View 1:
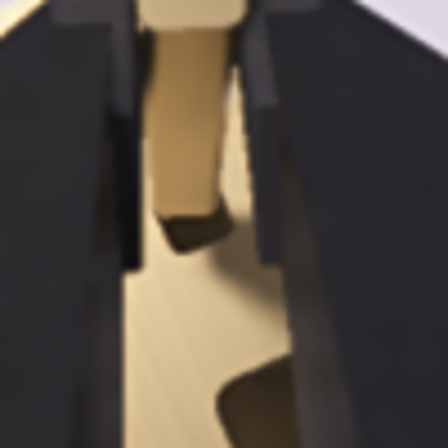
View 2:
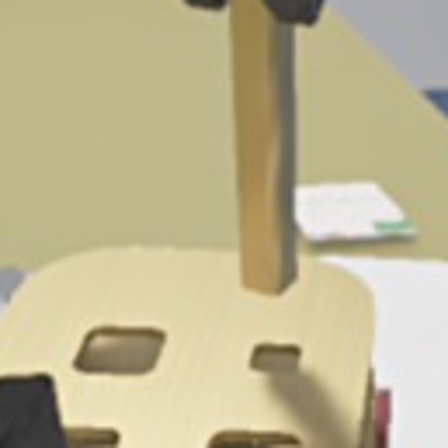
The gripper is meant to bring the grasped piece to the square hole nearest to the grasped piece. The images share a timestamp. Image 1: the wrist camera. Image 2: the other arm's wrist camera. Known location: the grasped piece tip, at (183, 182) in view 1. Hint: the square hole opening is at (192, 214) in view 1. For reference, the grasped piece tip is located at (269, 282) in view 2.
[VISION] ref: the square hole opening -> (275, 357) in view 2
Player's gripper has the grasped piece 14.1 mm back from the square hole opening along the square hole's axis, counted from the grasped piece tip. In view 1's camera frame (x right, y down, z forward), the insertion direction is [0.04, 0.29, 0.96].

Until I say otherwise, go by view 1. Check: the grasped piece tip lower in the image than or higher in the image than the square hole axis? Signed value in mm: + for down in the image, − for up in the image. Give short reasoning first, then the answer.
Leading end at (183, 182), square hole at (192, 214)
Gap along the axis ≈ 14.1 mm
Pushed straight in, it lands at (185, 206)
Its miss has a component of 7.5 px up in the image
Scale that way ≈ 8.26 px/mm
Offset = 7.5 / 8.26 = 0.9 mm
Final answer: -0.9
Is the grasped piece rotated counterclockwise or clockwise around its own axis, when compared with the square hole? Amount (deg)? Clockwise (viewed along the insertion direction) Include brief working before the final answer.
Across its leading end, its midline runs from (149, 183) to (217, 180)
Matched to the square hole, that would run from (152, 195) to (214, 168)
So it's rolled about 21° clockwise
Final answer: Clockwise, 21 degrees
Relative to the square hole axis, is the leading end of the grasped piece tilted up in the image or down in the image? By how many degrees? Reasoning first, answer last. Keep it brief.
Leading end at (183, 182)
50 mm back along its center line: (187, 44)
If it were straight, that would be at (175, 54)
The difference has a component of 10.7 px up in the image
At about 11.72 px/mm, that's 10.7 / 11.72 = 0.9 mm
Its tail end leans asin(0.9 / 50) = 1° that way, so its leading end points down in the image
Final answer: Down, 1 degree
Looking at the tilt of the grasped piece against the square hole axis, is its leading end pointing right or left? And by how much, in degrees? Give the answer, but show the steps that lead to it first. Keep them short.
Leading end at (183, 182)
50 mm back along its center line: (187, 44)
If it were straight, that would be at (175, 54)
The difference has a component of 12.3 px right
At about 12.23 px/mm, that's 12.3 / 12.23 = 1.0 mm
Its tail end leans asin(1.0 / 50) = 1° that way, so its leading end points left
Final answer: Left, 1 degree
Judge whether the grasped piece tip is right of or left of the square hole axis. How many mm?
Left, 0.9 mm
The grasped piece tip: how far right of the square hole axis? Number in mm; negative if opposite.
-0.9
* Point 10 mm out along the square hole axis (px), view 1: (192, 197)
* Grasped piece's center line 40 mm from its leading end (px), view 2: (263, 41)
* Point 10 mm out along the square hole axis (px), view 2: (272, 307)
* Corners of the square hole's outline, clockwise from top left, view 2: (254, 341), (304, 344), (297, 374), (245, 371)
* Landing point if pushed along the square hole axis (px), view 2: (273, 353)
